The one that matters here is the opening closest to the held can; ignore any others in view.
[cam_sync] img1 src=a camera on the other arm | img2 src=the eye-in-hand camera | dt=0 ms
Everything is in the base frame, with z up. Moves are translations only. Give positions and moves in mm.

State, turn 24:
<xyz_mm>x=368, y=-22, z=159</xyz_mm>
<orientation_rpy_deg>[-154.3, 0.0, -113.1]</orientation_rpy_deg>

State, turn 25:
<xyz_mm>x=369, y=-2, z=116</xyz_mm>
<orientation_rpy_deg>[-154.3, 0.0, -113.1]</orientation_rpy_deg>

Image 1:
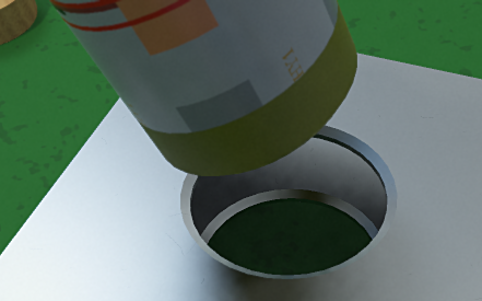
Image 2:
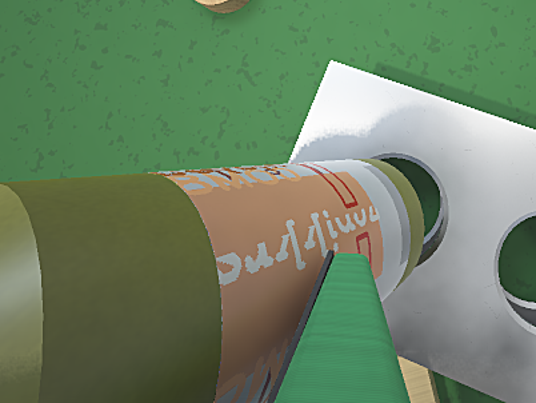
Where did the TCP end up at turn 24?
x=368, y=-22, z=159
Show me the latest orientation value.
[-154.3, 0.0, -113.1]
